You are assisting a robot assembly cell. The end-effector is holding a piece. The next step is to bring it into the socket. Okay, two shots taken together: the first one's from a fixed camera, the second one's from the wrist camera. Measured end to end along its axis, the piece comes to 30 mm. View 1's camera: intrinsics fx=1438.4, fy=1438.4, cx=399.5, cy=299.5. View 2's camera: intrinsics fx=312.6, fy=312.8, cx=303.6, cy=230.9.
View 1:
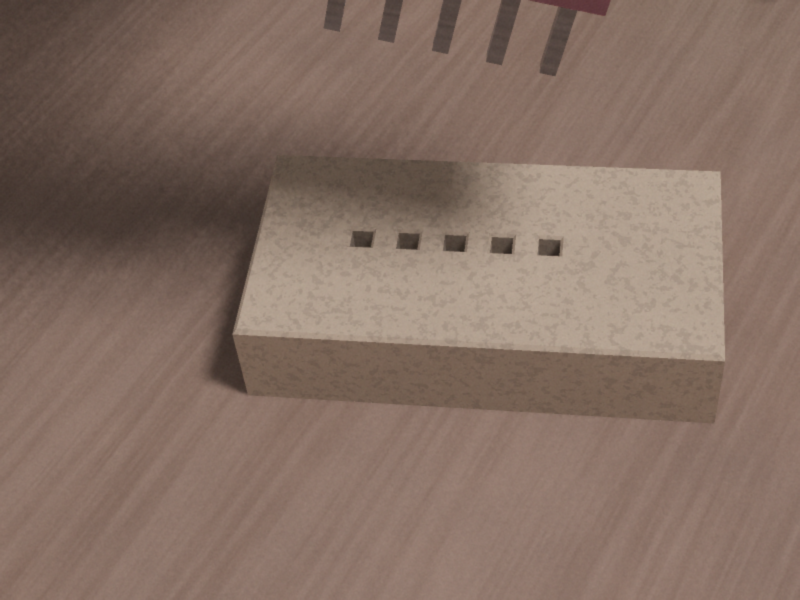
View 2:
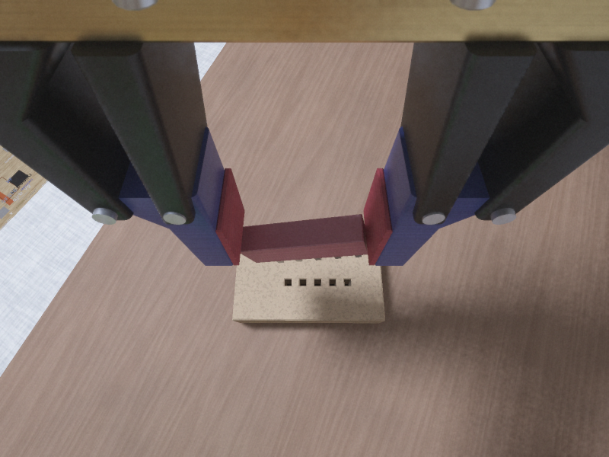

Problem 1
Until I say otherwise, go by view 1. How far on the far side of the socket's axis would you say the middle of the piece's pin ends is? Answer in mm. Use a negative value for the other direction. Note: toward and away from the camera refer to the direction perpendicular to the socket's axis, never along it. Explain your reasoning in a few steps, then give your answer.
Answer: Bottom at (440, 47), socket at (454, 241)
Gap along the axis ≈ 44.0 mm
Pushed straight in, it lands at (453, 247)
Its miss has a component of 6.4 px nearer to the camera
Scale that way ≈ 4.4 px/mm
Offset = 6.4 / 4.4 = 1.5 mm
Answer: -1.5
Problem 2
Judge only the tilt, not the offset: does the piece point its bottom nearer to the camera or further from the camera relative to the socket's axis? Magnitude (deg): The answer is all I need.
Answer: 1° further
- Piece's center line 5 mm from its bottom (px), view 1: (447, 20)
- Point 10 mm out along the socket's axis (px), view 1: (452, 200)
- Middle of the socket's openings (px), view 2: (317, 282)
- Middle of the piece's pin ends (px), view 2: (318, 257)
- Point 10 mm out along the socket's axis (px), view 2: (317, 278)
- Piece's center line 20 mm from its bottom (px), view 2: (305, 242)
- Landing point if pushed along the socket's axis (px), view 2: (317, 279)
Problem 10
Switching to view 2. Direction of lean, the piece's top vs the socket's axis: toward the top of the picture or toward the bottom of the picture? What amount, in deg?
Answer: 1° down
